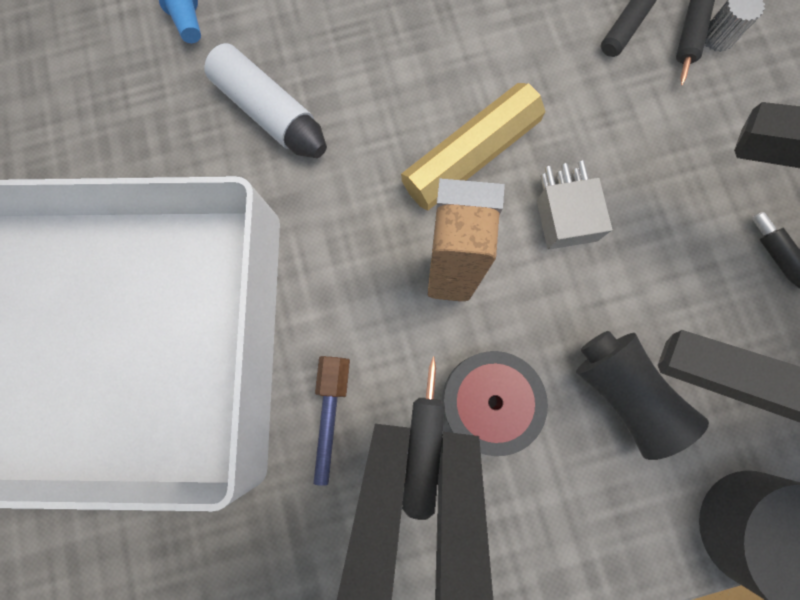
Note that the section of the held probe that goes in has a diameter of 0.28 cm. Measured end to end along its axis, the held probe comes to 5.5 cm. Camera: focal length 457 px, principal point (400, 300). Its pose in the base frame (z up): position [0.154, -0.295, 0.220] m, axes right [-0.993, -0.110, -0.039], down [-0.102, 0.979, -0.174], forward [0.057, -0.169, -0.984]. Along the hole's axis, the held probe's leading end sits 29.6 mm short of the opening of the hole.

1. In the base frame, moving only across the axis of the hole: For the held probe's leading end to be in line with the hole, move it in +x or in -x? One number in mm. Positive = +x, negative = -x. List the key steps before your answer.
Move right ≈ 3.6 mm, along [-1.00, 0.00, 0.04]
Move away from the camera ≈ 0.2 mm, along [-0.04, 0.00, -1.00]
x: 3.6 × -1.0 + 0.2 × -0.04 = -3.6 mm
Answer: -3.6

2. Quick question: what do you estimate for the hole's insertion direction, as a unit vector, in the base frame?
[0.00, -1.00, 0.00]

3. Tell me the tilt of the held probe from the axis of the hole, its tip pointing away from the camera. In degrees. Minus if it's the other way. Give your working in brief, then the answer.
If it were straight, the held probe would be seen about 87° from end-on
It's seen about 87° from end-on
Its rear end leans 87 - 87 = 0°
Answer: 0

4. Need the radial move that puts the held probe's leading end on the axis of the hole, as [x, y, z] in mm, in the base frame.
[-3.6, 0.0, -0.1]

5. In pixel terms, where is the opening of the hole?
(450, 279)

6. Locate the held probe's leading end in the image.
(433, 356)

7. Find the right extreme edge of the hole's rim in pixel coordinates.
(456, 279)

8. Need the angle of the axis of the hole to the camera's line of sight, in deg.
77°

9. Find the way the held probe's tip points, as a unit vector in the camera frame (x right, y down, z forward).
[0.11, -0.98, 0.17]

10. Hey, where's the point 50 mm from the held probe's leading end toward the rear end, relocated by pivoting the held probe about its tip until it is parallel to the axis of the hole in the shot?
(419, 500)
